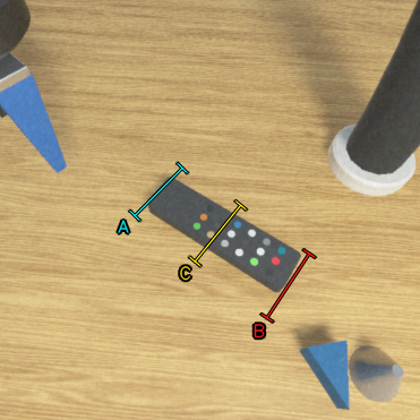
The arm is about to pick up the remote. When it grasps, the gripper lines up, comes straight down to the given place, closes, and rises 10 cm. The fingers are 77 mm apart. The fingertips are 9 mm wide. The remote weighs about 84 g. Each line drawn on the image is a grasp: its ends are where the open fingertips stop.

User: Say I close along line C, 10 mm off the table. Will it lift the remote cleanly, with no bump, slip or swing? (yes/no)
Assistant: yes
